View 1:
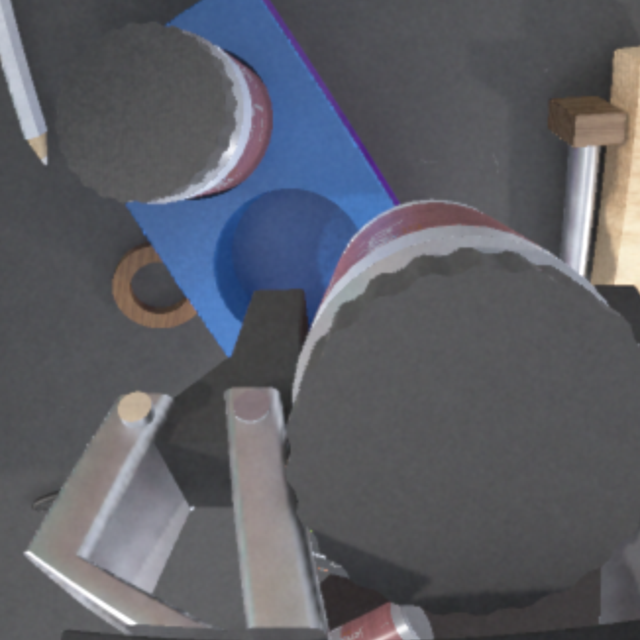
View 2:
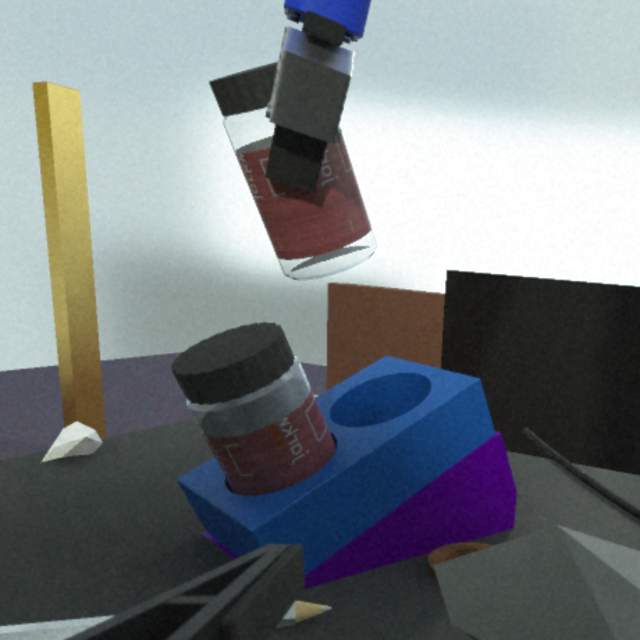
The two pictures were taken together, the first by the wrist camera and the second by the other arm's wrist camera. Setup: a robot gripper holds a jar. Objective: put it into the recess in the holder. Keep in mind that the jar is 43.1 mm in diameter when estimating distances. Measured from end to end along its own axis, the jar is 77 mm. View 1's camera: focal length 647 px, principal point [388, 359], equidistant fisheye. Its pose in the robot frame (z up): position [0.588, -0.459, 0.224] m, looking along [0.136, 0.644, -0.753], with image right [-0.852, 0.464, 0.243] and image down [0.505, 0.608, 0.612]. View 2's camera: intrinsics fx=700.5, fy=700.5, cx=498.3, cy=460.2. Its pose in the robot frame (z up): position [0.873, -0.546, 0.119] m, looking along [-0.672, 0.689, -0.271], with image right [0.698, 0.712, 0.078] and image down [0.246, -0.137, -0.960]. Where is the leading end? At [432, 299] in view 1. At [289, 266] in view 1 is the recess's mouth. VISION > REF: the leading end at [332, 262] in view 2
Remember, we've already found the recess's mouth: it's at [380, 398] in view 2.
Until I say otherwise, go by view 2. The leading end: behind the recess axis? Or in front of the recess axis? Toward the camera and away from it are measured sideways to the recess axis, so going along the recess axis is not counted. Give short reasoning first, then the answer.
Leading end at [332, 262], recess at [380, 398]
Gap along the axis ≈ 52.5 mm
Pushed straight in, it lands at [370, 367]
Its miss has a component of 32.4 px away from the viewer
Scale that way ≈ 0.87 px/mm
Offset = 32.4 / 0.87 = 37.2 mm
Final answer: Behind

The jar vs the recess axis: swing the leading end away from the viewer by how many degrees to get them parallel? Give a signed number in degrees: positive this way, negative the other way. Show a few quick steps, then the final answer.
If it were straight, the jar would be seen about 77° from end-on
It's seen about 75° from end-on
Its back end leans 77 - 75 = 2° toward the viewer, so its leading end points away from the viewer
Final answer: -2

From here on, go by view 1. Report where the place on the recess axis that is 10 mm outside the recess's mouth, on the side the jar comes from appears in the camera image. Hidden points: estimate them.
[284, 272]

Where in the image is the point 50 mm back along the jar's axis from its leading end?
[456, 376]

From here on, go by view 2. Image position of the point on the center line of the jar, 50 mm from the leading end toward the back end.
[288, 142]

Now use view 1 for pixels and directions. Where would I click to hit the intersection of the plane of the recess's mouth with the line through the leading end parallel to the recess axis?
[415, 261]

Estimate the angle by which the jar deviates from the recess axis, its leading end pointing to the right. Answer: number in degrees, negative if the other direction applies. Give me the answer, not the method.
1
